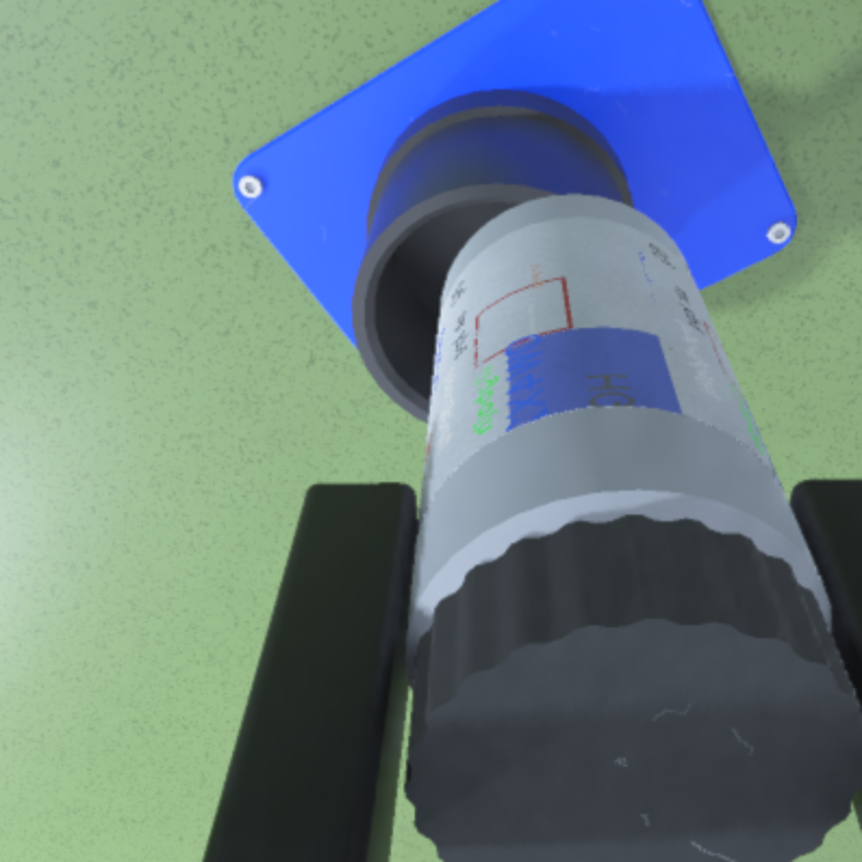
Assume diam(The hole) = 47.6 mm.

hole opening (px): (499, 323)
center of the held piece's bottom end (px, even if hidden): (567, 310)
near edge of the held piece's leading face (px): (566, 202)
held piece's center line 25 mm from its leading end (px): (579, 390)
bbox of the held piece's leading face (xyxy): [455, 203, 680, 404]
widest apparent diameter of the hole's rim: 252 px
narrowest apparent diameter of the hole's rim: 218 px
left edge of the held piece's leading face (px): (454, 314)
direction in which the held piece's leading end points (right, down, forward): [-0.04, -0.52, 0.85]
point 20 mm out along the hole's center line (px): (498, 383)
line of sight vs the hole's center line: 30°
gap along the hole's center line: 17.2 mm
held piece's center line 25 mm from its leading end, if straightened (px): (575, 396)

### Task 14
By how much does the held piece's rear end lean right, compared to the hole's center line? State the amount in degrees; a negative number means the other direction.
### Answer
1

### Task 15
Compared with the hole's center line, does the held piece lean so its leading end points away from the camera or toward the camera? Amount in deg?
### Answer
2° away

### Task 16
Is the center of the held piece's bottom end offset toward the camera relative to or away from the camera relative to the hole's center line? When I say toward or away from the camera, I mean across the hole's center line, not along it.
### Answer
toward

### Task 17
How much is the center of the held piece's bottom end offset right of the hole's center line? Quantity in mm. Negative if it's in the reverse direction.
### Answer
12.0

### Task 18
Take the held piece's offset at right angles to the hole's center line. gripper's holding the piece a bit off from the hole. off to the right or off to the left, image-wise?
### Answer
to the right
